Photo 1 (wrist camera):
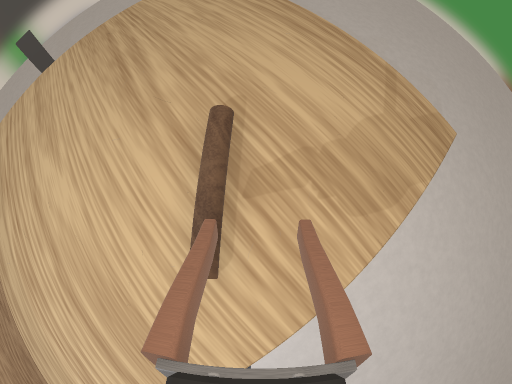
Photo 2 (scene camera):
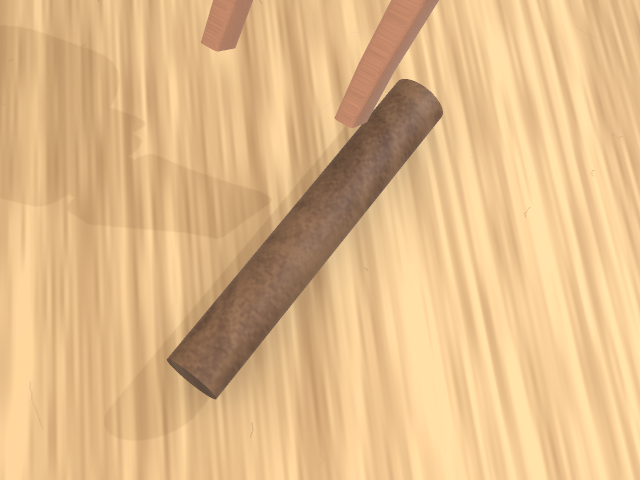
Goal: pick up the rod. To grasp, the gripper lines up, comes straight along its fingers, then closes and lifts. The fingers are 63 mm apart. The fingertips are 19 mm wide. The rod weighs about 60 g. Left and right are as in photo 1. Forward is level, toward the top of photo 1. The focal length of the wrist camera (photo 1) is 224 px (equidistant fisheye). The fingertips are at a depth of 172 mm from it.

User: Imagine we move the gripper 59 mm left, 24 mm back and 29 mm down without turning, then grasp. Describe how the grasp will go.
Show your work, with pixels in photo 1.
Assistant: Open fingertips: (161, 255) and (226, 259)
Their height above the table: 13 mm
Way in: clear.
The fingers overlap it by 22 mm from their tips.
Width at the pads: 28 mm
Once gripped, the pads press on it about 10° from head-on.
Weight: about 60 g
Center of mass: (211, 185)
The pads can hold that.
Answer: It's held firmly, and lifts cleanly.

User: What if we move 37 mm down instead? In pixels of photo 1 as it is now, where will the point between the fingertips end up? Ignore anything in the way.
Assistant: (257, 233)

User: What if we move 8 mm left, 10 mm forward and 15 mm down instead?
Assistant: (248, 220)

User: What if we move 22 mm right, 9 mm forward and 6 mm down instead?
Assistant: (284, 219)
